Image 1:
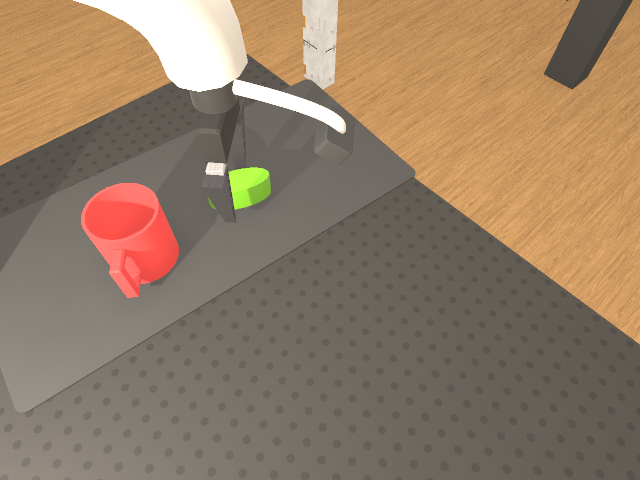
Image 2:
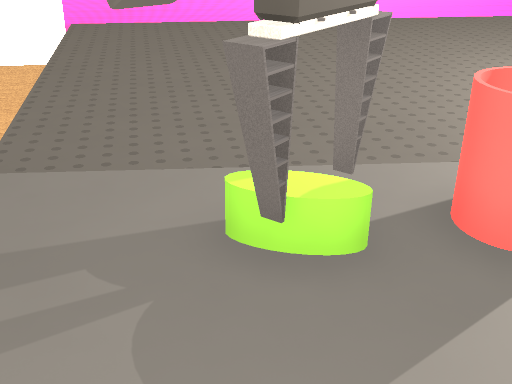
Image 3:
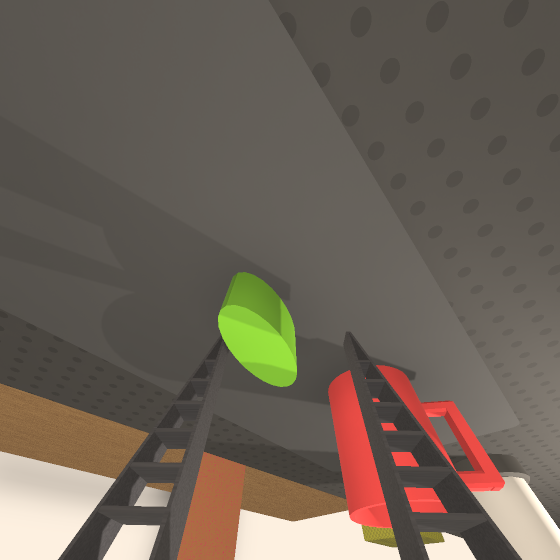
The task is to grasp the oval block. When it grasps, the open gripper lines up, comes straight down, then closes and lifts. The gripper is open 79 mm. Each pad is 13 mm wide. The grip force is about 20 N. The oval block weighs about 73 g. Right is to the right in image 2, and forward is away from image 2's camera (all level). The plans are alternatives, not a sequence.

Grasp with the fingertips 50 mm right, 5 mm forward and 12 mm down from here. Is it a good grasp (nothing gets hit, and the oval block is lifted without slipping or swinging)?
No

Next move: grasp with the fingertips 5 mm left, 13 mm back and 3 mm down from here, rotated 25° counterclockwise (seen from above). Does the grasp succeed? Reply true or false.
true

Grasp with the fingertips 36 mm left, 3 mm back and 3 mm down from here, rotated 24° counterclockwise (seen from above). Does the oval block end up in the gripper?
Yes

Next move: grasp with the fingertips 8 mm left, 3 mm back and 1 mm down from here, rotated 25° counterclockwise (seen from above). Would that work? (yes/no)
yes

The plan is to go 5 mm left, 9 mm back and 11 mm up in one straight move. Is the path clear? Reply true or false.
true

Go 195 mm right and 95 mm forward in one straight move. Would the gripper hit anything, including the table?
Yes.

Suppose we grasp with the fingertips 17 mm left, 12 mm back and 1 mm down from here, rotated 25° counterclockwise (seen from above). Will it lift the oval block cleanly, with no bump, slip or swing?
Yes.

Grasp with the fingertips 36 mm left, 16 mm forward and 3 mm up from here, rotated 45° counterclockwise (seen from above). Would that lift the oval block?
No

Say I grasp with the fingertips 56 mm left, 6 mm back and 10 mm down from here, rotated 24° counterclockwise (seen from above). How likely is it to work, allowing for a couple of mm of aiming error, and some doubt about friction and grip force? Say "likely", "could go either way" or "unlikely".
unlikely

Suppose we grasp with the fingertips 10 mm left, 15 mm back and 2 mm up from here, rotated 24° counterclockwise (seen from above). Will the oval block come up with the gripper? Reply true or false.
true
